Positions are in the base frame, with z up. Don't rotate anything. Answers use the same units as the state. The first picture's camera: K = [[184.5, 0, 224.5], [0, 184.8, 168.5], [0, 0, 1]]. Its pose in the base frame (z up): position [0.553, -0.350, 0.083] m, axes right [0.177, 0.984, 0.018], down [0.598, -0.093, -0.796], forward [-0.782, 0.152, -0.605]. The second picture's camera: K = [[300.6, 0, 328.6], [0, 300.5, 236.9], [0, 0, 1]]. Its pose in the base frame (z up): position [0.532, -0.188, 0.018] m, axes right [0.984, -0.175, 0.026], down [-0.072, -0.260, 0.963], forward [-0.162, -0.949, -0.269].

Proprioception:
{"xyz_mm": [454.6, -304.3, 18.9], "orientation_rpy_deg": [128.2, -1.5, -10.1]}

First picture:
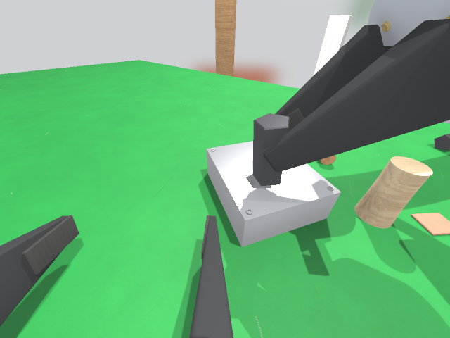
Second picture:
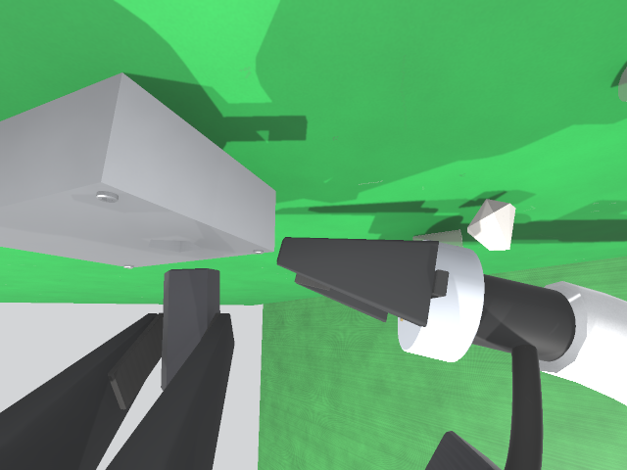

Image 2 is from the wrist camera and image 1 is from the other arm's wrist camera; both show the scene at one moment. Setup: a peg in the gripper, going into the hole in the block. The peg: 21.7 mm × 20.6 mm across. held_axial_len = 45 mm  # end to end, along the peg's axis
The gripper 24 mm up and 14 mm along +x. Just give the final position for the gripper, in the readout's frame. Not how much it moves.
[468.6, -304.3, 42.9]
